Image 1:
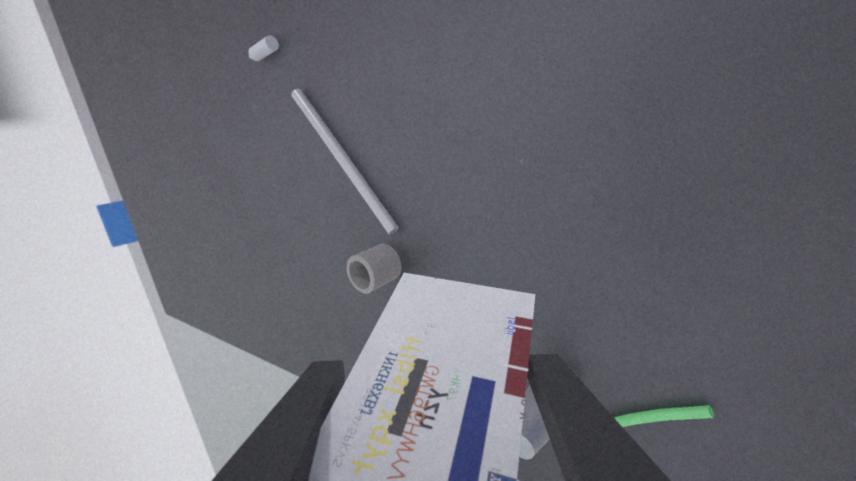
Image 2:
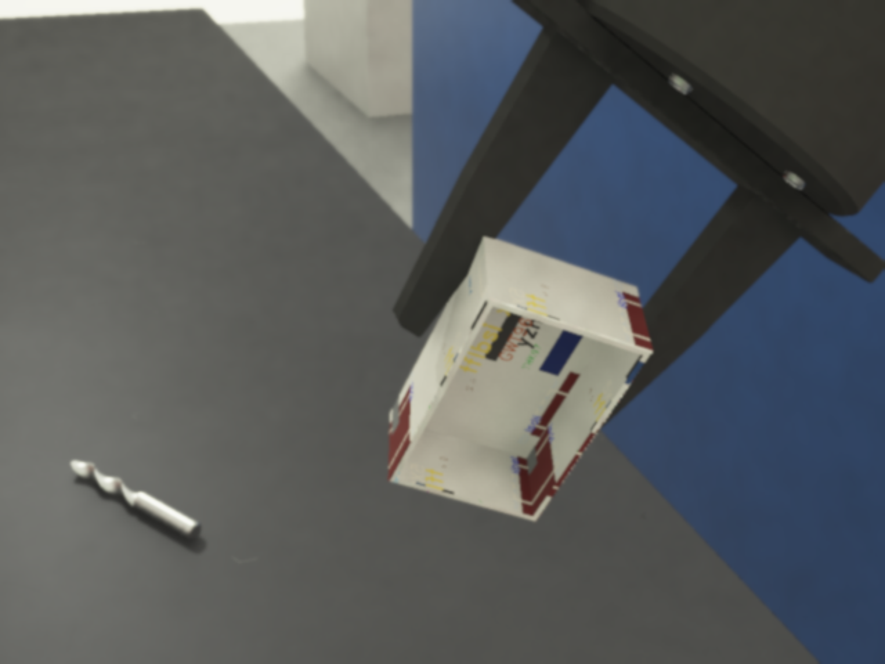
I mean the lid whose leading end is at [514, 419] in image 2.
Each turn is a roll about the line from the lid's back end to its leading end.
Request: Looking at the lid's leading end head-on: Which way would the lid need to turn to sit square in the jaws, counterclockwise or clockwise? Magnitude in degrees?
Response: 16.7° clockwise
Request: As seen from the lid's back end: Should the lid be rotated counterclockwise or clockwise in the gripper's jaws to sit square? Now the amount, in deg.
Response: 16.7° counterclockwise
